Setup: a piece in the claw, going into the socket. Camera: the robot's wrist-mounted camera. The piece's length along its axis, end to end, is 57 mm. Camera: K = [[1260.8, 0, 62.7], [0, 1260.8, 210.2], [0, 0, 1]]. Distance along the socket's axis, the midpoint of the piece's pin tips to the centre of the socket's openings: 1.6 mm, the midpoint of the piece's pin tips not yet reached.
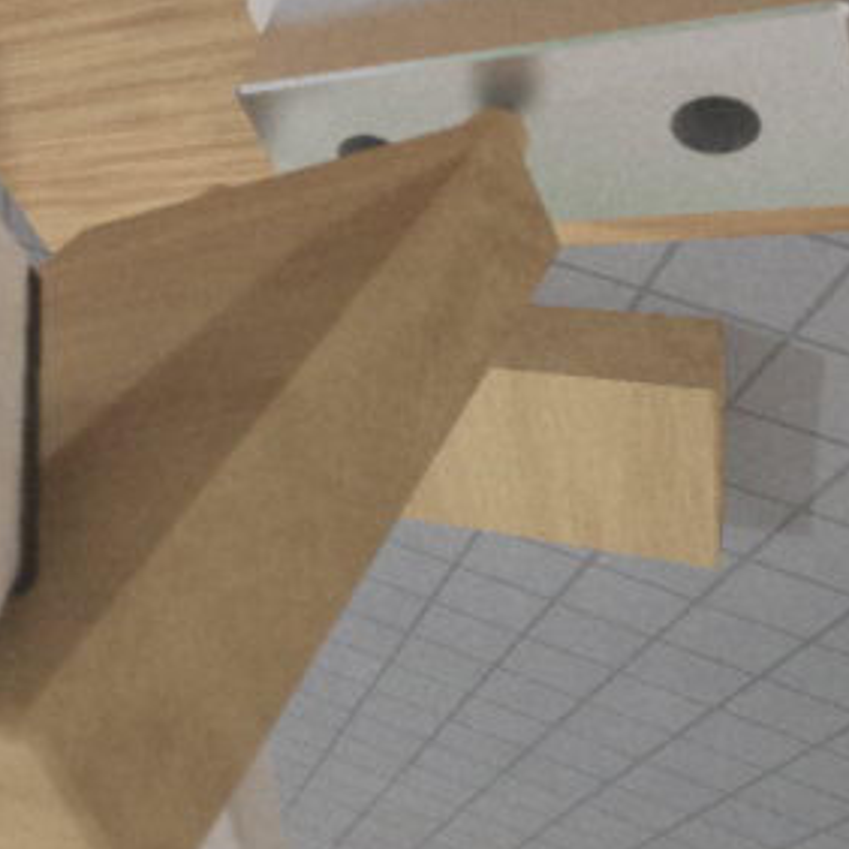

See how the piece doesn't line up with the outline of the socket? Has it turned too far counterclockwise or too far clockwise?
counterclockwise

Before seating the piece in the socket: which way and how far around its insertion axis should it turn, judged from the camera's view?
clockwise 11°

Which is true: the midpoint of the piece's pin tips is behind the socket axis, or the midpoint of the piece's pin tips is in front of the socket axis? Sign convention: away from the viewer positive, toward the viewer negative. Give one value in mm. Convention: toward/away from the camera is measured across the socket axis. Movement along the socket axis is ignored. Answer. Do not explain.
5.4

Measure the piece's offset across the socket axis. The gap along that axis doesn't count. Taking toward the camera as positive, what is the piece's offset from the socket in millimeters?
-5.4 mm

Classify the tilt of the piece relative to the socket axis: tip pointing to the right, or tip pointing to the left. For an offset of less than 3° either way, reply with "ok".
right

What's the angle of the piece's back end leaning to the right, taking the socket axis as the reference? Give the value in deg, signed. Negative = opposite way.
-12

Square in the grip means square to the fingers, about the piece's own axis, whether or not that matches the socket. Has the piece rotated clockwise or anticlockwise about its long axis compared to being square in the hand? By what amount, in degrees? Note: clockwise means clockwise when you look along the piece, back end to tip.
12° anticlockwise

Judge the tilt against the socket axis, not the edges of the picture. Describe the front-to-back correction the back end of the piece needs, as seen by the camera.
Leaning away from the camera

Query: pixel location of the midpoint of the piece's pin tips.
(352, 172)

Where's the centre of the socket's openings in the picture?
(529, 144)

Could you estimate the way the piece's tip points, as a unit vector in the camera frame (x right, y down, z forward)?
[0.56, -0.45, 0.70]

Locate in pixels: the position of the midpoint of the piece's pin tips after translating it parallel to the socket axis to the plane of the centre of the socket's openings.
(357, 157)

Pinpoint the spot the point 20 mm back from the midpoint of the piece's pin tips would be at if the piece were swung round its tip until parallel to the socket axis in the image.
(275, 398)
